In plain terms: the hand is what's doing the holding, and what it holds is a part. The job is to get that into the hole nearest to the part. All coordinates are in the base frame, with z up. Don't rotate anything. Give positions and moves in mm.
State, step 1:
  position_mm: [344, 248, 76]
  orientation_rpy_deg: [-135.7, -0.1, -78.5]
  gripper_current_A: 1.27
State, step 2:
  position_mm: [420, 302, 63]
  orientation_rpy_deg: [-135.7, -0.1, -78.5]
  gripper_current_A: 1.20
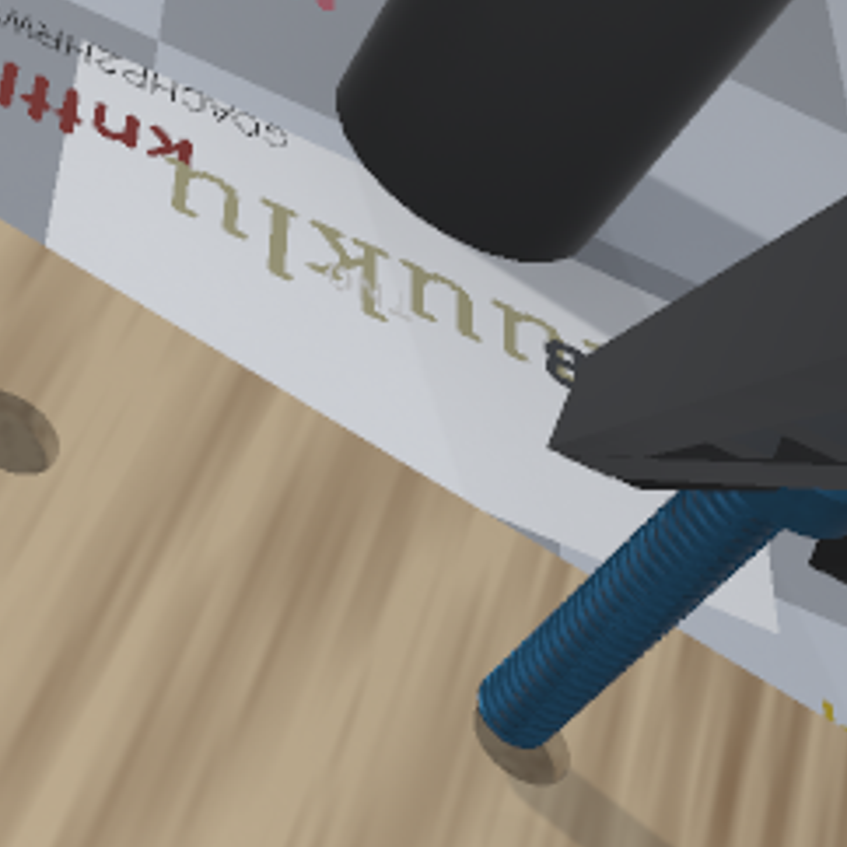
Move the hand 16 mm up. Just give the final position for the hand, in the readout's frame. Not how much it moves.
[420, 302, 79]
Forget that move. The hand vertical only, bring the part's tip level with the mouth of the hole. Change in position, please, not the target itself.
[0, 0, -3]
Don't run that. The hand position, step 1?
[344, 248, 76]
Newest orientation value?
[-135.7, -0.1, -78.5]
